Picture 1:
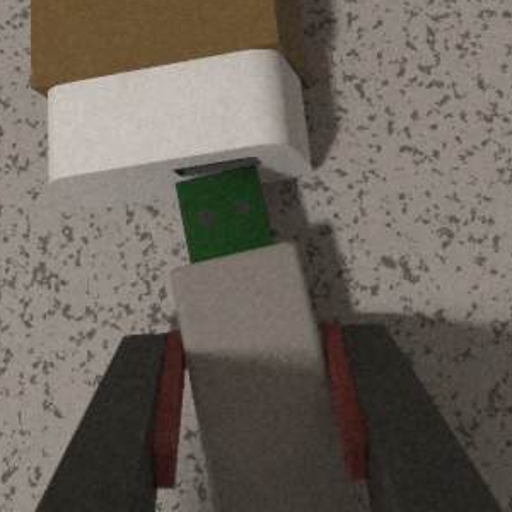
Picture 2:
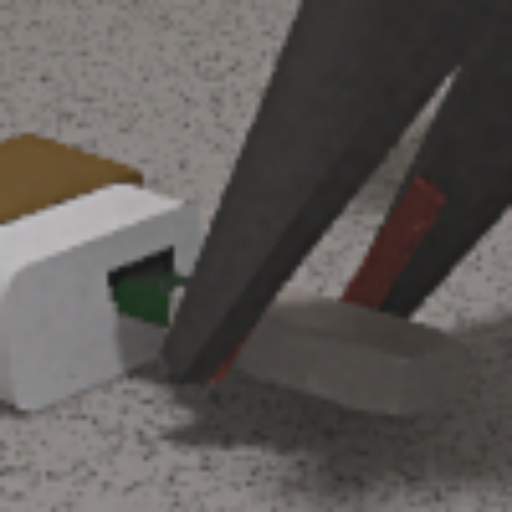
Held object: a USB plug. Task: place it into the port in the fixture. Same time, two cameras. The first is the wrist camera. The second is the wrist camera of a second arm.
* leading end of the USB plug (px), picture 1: (216, 177)
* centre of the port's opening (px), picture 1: (217, 166)
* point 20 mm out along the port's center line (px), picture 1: (231, 313)
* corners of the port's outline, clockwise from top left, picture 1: (171, 169), (255, 156), (263, 163), (181, 177)
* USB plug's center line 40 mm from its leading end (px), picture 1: (281, 481)
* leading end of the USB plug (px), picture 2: (142, 291)
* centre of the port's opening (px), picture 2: (142, 273)
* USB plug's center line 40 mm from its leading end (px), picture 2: (374, 360)
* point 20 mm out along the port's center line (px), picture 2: (240, 312)
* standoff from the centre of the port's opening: 0.9 mm
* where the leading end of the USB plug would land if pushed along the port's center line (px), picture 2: (138, 289)
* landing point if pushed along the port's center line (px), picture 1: (215, 171)
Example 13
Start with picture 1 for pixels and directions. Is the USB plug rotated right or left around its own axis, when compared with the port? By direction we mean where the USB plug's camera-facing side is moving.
right
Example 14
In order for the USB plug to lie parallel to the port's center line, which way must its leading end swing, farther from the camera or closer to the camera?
closer
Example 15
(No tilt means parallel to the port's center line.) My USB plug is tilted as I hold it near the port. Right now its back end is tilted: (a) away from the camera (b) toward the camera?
b
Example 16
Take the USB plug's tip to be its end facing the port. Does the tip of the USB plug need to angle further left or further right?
Further right
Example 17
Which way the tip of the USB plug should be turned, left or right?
It should be turned to the right.
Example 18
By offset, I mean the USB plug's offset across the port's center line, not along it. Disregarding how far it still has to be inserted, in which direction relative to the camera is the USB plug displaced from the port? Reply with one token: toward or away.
away
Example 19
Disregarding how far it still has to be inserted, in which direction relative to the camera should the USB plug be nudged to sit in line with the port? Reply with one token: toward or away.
toward
